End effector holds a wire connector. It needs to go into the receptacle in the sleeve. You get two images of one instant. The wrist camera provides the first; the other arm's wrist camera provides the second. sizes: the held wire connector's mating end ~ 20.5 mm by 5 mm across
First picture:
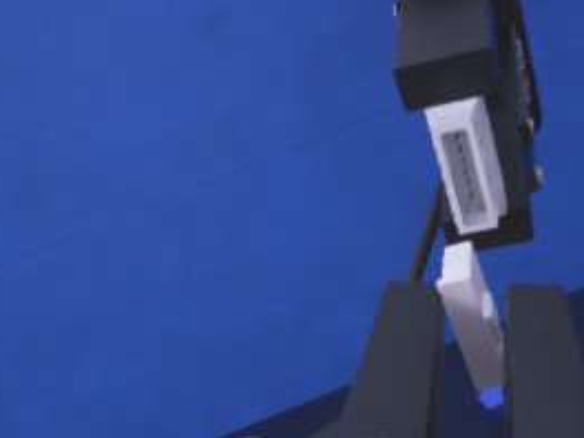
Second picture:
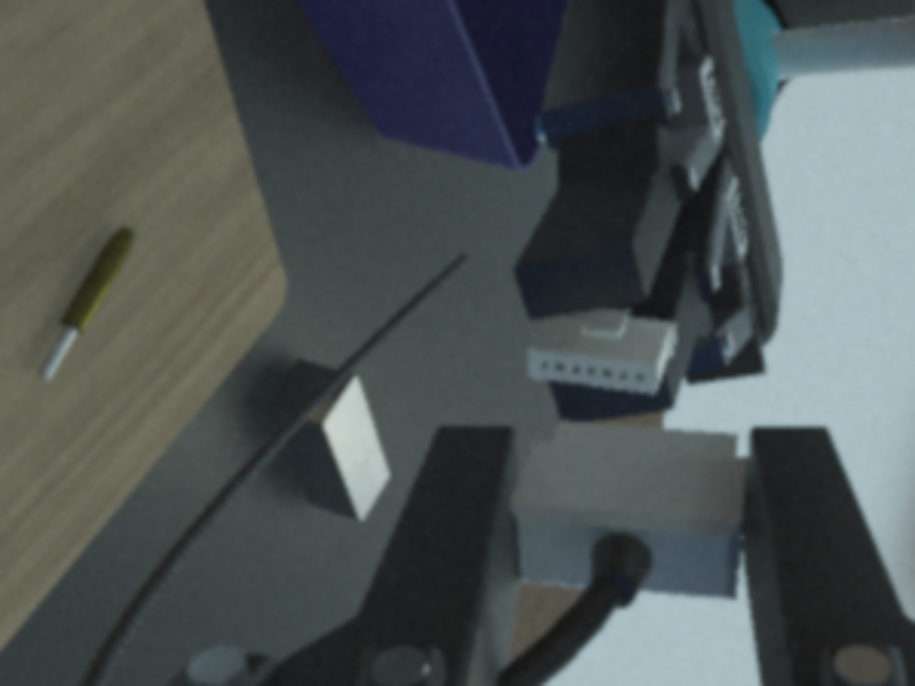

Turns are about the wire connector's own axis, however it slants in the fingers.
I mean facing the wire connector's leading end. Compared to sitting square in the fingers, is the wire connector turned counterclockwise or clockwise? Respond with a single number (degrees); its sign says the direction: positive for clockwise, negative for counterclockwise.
18
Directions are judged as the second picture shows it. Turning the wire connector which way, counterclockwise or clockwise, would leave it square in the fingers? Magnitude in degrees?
18° counterclockwise
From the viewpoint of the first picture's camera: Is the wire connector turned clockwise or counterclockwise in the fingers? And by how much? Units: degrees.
18° counterclockwise
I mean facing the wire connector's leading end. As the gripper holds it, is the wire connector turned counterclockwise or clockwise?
Clockwise
